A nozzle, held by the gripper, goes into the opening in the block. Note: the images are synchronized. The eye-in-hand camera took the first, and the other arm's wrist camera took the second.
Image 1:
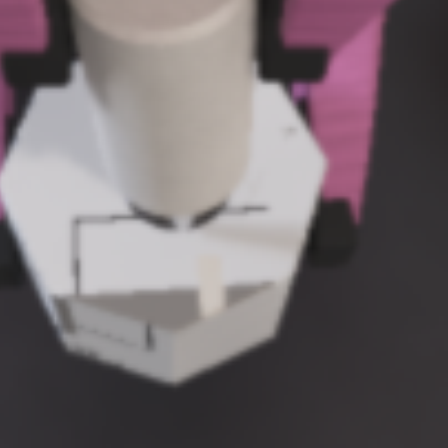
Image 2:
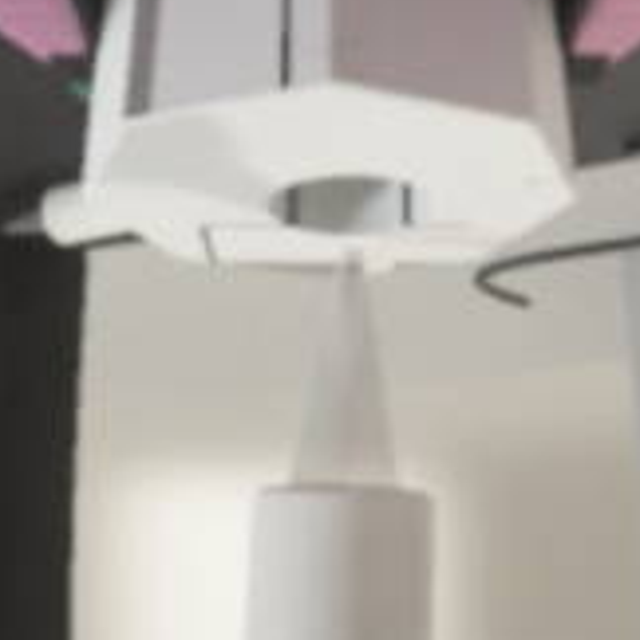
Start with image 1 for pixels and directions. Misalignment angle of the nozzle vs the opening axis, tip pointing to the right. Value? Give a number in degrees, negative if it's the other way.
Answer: +2
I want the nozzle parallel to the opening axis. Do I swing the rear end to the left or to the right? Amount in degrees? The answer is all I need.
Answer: 2° right
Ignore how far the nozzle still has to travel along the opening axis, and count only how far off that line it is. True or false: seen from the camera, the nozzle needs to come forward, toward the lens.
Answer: False
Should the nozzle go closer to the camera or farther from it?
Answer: Farther
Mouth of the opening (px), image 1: (177, 179)
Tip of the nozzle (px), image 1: (183, 223)
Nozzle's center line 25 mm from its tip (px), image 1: (177, 159)
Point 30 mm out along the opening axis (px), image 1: (177, 94)
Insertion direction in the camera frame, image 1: [0.03, 0.49, 0.87]
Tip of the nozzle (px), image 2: (352, 249)
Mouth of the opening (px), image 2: (350, 207)
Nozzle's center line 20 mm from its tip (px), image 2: (346, 424)
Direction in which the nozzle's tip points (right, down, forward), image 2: [0.04, -0.88, 0.47]
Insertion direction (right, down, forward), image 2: [0.00, -0.88, 0.47]
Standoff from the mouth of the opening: 2 mm
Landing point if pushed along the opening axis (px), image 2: (351, 233)
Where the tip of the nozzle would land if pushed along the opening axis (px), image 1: (183, 227)
